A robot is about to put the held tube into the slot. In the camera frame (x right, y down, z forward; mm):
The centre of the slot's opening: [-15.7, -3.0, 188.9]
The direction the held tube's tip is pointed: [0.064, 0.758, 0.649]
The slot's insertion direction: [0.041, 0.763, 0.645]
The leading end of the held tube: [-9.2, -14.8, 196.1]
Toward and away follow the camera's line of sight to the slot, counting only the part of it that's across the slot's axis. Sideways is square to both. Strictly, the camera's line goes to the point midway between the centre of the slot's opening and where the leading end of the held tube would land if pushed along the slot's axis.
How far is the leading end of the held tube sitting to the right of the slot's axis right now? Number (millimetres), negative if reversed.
8

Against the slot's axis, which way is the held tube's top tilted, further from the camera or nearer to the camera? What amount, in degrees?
0 degrees

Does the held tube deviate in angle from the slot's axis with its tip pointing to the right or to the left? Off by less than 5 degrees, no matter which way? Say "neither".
neither

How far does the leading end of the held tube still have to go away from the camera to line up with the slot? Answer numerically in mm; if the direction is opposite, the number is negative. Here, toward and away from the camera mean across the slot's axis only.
-12
